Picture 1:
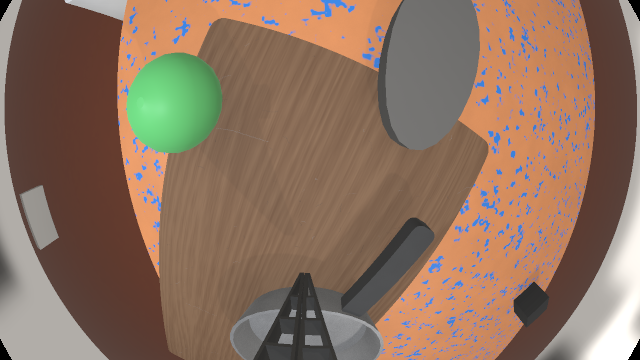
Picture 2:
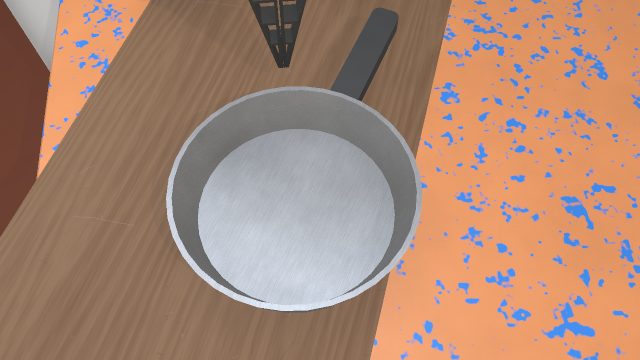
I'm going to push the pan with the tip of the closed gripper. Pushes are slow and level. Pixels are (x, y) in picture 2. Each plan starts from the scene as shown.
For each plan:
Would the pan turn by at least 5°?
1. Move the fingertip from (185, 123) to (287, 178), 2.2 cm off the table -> No
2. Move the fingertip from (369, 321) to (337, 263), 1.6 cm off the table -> No
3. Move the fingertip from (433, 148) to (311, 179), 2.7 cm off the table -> No
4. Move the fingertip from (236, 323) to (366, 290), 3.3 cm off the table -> Yes
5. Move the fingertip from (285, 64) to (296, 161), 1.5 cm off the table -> No
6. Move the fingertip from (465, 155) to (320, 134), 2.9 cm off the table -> Yes
